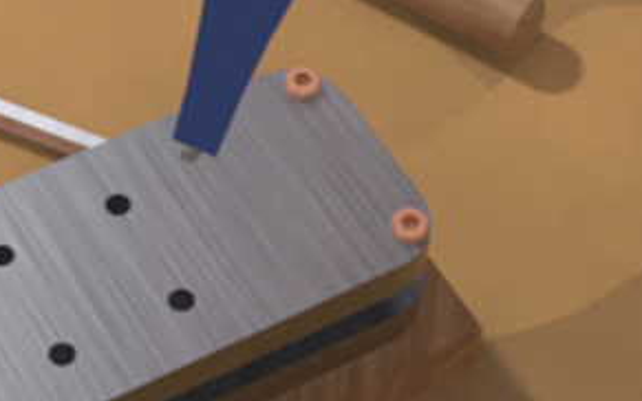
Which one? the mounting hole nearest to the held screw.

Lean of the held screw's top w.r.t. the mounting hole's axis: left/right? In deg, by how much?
Hard to tell from this view: somewhere between 3° right and 45° right. I'd look again from closer, or from another side.

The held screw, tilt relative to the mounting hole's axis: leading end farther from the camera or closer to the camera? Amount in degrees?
Hard to tell from this view: probably between 1° closer and 47° farther. A closer look or another angle would help.

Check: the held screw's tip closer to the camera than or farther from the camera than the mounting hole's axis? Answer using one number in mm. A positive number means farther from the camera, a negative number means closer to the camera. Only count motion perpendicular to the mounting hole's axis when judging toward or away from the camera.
0

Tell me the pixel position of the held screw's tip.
(189, 154)

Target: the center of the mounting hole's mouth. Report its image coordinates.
(181, 300)

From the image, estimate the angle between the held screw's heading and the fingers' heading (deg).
11°

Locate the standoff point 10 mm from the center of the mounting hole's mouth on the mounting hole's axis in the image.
(182, 264)

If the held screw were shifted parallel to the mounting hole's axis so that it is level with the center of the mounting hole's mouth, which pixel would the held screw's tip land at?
(185, 298)

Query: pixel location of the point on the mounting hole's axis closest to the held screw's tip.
(185, 155)
